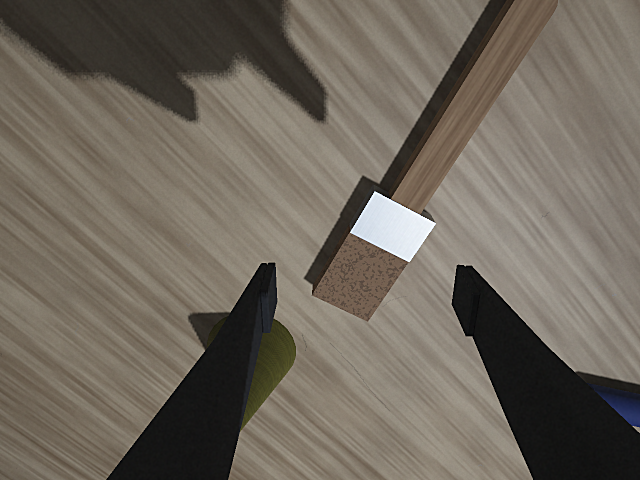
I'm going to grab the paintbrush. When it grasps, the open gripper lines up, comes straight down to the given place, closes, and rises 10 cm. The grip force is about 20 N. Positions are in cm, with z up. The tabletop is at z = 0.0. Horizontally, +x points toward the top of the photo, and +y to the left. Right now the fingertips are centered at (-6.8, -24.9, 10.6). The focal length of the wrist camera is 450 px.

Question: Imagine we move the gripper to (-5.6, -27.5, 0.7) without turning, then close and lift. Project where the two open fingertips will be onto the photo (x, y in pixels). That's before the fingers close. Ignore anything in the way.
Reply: (348, 169) and (461, 169)

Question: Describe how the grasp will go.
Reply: It's held firmly, and lifts cleanly.

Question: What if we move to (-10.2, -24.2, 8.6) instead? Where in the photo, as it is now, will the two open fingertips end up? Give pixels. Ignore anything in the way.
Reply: (268, 331) and (413, 333)

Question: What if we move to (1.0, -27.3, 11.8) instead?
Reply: (359, 13) and (611, 12)

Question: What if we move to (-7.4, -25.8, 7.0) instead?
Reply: (309, 252) and (453, 254)

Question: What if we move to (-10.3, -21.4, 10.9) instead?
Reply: (179, 370) and (342, 373)

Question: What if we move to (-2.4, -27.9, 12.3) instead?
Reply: (376, 162) and (608, 163)

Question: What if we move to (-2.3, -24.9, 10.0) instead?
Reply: (273, 140) and (467, 141)

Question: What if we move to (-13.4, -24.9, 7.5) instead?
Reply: (290, 377) and (420, 379)

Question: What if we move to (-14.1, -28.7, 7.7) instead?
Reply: (373, 393) and (503, 396)
